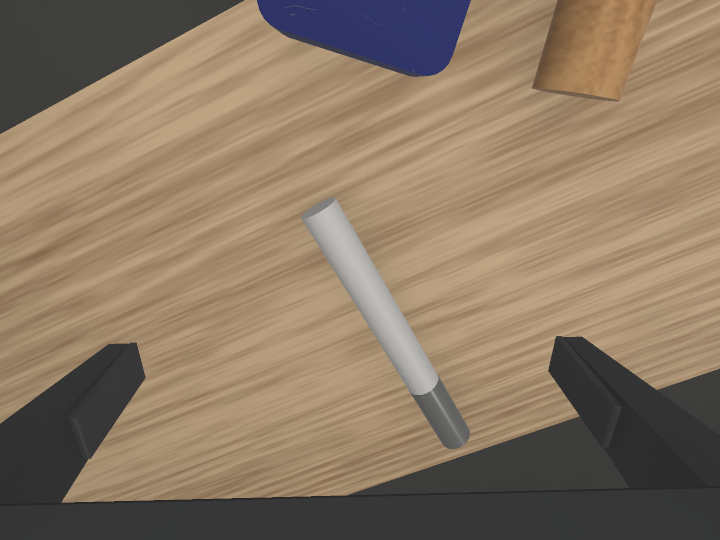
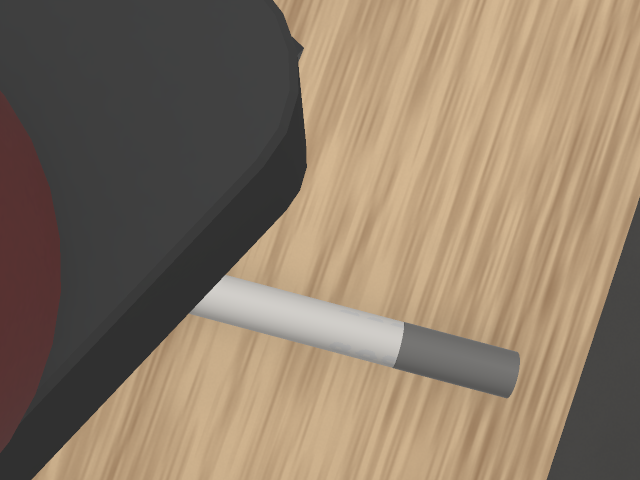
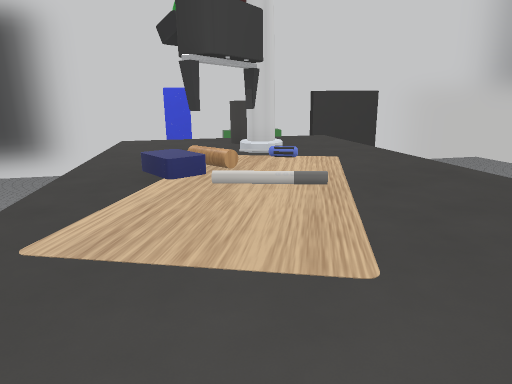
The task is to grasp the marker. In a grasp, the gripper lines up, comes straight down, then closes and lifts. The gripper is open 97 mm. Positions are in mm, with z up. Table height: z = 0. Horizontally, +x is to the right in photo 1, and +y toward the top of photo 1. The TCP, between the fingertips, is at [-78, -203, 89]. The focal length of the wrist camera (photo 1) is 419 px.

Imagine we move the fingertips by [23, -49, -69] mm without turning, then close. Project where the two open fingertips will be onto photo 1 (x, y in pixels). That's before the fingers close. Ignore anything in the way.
[291, 356] and [513, 353]

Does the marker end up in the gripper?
No.
